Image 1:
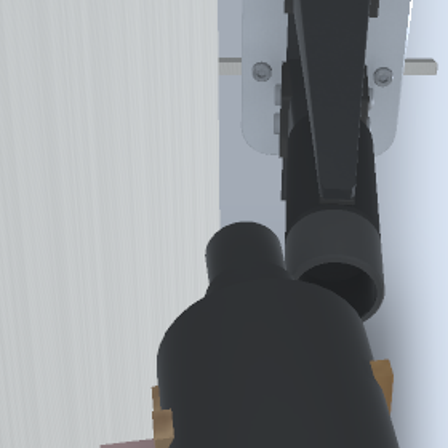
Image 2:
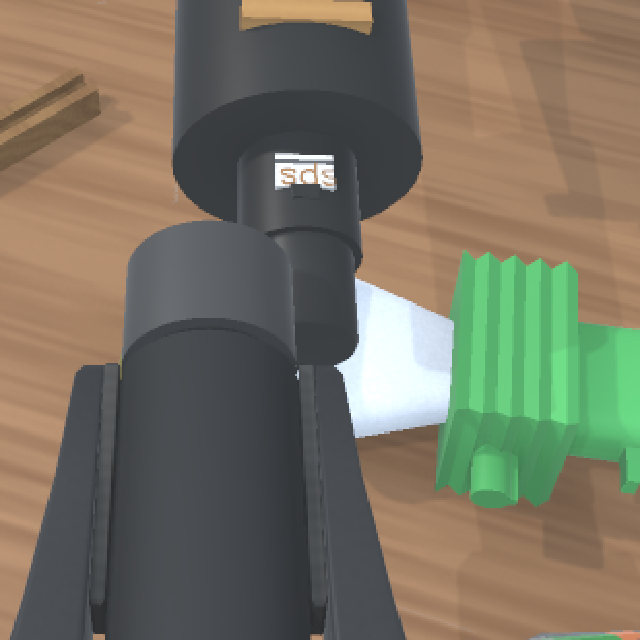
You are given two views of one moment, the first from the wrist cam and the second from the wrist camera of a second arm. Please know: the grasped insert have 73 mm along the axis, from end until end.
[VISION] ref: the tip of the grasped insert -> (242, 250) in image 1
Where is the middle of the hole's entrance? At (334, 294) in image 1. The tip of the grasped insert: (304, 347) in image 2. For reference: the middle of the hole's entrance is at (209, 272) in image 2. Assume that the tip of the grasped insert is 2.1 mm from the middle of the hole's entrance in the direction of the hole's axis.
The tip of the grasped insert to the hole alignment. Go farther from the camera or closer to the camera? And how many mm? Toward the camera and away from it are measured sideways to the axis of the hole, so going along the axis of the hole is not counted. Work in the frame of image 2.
closer, 16.1 mm
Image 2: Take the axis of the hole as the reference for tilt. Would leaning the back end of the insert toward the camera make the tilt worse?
Yes
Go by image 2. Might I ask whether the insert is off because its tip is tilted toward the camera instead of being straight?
No
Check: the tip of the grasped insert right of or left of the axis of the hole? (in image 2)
right
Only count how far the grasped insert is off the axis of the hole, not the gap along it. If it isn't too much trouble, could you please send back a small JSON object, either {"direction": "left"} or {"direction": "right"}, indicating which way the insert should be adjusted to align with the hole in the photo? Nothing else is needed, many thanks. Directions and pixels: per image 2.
{"direction": "left"}
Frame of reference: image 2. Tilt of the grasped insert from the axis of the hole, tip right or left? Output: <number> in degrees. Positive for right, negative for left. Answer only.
-0.5
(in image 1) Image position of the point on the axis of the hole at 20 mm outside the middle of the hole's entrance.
(336, 379)
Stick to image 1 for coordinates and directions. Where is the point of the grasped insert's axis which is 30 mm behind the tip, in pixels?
(267, 383)
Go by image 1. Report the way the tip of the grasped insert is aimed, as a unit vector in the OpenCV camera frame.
[-0.16, -0.68, 0.71]
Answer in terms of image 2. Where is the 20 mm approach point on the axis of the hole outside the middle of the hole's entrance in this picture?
(209, 137)
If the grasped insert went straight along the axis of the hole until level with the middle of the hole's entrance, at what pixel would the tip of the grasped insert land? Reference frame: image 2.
(305, 362)
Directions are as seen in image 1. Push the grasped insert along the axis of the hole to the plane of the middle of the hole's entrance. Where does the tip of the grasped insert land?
(243, 242)
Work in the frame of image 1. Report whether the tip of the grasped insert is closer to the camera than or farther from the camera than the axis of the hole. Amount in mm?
closer, 11.2 mm
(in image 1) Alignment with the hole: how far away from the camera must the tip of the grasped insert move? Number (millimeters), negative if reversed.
11.2
